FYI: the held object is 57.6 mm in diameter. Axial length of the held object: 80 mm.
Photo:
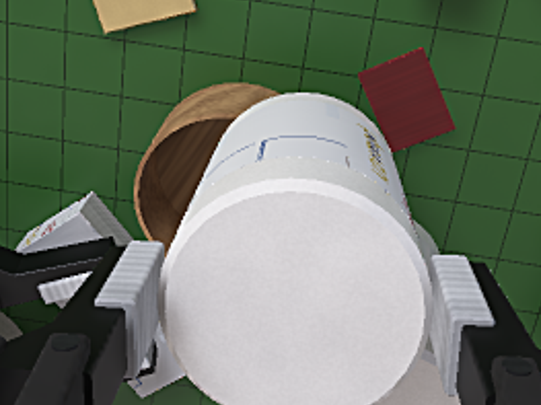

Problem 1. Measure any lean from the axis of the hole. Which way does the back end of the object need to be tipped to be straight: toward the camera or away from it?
The back end needs to be tipped away from the camera.

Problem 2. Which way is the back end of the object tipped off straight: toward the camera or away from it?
The back end is tipped toward the camera.

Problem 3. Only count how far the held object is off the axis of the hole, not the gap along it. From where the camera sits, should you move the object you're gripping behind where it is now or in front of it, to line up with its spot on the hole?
Behind

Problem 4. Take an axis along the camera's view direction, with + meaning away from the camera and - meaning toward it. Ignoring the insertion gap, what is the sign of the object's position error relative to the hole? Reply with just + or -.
-

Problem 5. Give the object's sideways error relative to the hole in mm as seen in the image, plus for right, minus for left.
+22.0 mm

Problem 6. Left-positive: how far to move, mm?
22.0 mm

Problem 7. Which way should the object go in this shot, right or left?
It should go left.
